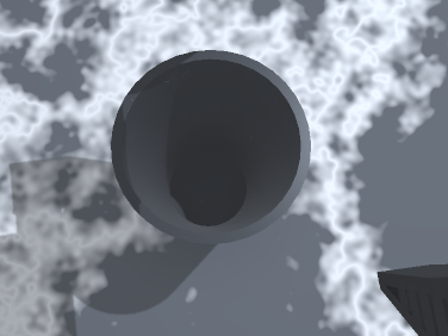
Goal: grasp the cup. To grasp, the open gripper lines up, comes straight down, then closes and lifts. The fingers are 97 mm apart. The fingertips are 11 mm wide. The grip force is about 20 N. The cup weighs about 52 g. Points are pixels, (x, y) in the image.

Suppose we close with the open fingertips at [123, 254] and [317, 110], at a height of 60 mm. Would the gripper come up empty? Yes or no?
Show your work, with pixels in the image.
Way in: clear.
The fingers overlap it by 22 mm from their tips.
Width at the pads: 68 mm
Once gripped, the pads press on it head-on.
Weight: about 52 g
Center of mass: [209, 172], 10 mm horizontally from the middle of where it's gripped
The pads can hold that.
Answer: No
